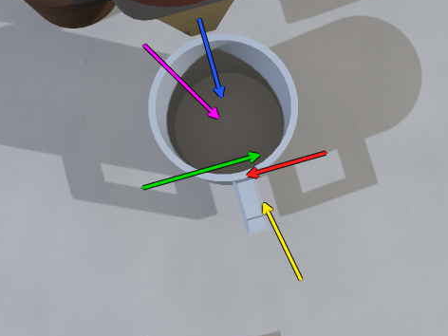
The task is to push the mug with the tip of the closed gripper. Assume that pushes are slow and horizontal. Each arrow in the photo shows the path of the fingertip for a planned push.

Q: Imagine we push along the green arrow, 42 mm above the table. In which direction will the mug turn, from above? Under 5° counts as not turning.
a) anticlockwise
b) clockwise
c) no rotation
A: a
